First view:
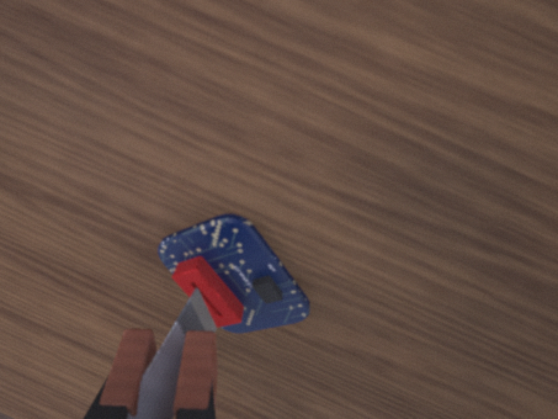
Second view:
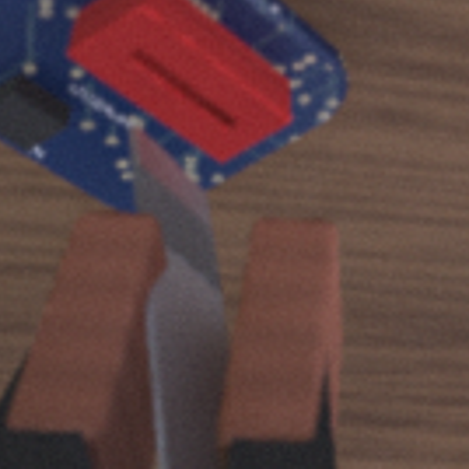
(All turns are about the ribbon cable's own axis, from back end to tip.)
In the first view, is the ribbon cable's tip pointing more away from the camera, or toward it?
Away
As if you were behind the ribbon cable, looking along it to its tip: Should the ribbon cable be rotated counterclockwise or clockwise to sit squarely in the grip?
Clockwise
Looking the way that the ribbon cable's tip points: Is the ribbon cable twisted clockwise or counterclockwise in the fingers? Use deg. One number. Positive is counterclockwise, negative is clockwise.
21
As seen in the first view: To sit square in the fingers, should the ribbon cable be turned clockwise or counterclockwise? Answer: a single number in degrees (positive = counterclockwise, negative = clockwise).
-21
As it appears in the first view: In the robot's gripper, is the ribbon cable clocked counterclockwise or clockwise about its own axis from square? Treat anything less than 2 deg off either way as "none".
Counterclockwise
